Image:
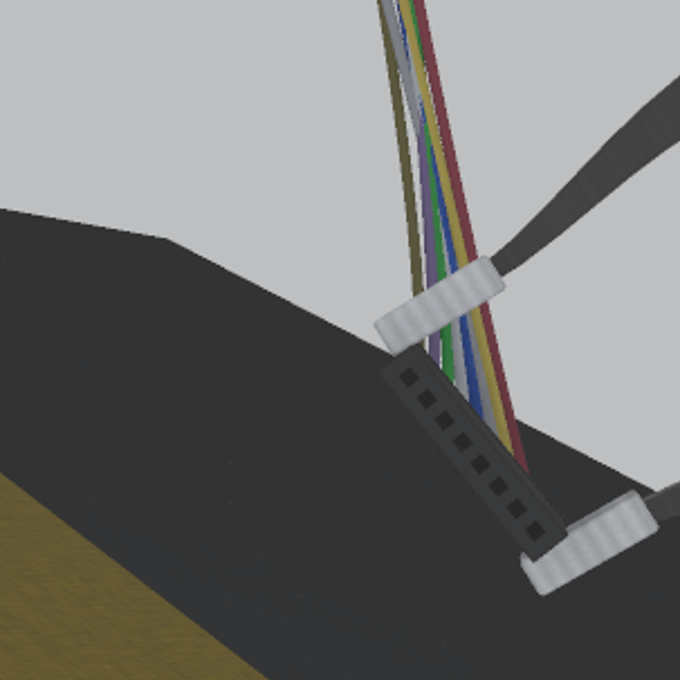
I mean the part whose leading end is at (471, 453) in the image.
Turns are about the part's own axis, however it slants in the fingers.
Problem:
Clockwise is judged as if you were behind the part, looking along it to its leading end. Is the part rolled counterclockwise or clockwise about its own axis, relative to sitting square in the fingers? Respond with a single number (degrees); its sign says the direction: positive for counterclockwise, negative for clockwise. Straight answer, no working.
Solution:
-8

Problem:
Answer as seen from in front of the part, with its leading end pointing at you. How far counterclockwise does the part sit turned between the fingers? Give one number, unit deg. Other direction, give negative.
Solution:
8
